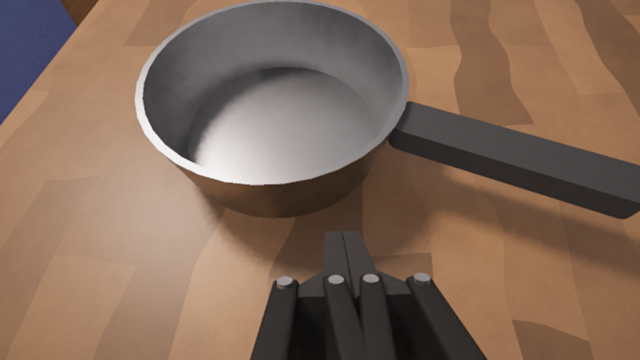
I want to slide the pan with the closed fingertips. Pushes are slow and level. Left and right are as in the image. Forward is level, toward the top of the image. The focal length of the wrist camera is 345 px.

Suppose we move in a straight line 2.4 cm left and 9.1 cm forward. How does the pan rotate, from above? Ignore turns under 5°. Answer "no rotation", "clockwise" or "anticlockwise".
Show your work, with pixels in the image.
The push goes from (342, 257) to (293, 101).
In the image, it goes mostly up.
The center of mass is at (291, 116). Projected to the push's height, it's at (289, 96).
The push's line passes through the center of mass.
Pushing up, through the center of mass, slides it with almost no turn.
Answer: no rotation
